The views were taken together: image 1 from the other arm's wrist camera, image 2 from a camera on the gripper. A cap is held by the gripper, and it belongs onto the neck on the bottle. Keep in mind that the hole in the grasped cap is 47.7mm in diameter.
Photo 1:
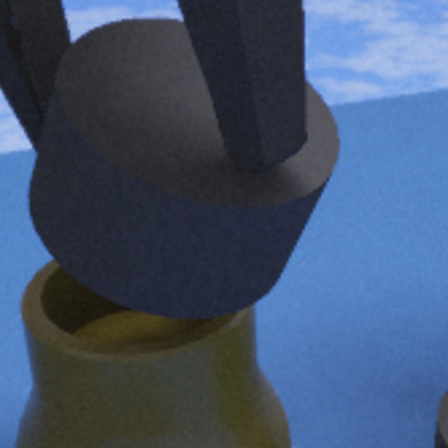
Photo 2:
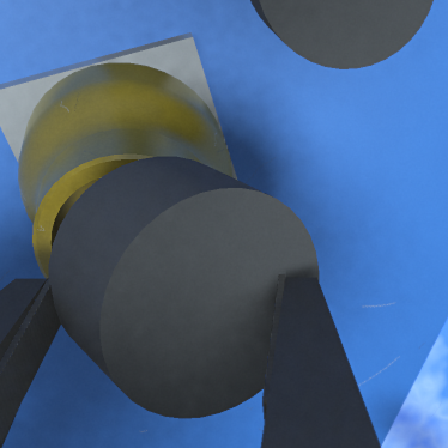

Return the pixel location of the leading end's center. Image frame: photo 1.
(159, 217)
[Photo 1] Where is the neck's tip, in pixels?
(136, 287)
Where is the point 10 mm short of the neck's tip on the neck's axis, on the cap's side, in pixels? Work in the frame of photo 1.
(132, 244)
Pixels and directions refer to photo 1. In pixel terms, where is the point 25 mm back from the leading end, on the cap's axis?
(196, 116)
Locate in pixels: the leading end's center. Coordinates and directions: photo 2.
(159, 264)
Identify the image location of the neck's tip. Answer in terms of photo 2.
(133, 244)
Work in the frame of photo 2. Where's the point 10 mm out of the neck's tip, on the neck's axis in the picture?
(135, 263)
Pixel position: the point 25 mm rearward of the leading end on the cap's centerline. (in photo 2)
(213, 303)
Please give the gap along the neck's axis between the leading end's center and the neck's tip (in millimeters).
17.0 mm
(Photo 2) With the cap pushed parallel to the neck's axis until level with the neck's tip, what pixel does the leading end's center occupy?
(155, 232)
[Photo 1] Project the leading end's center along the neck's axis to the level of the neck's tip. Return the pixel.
(166, 292)
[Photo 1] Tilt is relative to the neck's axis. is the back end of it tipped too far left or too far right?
right
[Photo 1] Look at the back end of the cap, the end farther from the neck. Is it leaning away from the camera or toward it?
Toward it
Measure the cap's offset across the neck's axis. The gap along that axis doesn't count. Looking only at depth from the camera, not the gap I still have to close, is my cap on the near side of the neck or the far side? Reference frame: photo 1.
It's on the near side.
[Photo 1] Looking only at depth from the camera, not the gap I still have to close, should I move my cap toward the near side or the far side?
Toward the far side.
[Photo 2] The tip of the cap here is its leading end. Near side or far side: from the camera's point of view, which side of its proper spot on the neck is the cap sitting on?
Near side
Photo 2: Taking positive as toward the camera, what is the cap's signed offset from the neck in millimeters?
+3.1 mm
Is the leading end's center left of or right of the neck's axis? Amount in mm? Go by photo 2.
Right, 5.5 mm
